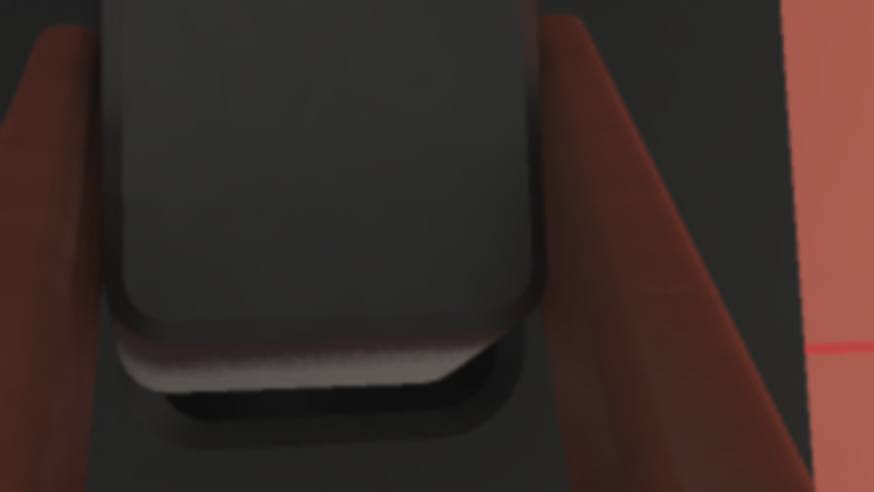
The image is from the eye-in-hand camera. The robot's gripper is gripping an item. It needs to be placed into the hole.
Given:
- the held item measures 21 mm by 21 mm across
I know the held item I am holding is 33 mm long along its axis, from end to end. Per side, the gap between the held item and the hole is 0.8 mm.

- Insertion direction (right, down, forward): [0.01, 0.23, 0.97]
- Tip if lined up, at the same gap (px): [293, 212]
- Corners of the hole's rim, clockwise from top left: [146, 80], [483, 63], [497, 404], [148, 422]
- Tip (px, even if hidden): [292, 214]
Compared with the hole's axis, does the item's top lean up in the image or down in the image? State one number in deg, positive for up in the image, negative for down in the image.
0
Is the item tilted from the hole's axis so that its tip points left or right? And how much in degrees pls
Left, 10°
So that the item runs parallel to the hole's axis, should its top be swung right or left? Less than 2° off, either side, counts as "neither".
Left
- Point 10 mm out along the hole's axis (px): [298, 218]
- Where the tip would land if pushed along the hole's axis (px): [318, 242]
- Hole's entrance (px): [318, 240]
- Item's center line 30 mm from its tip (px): [323, 125]
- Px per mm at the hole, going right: 15.1
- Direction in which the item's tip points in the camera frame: [-0.17, 0.23, 0.96]
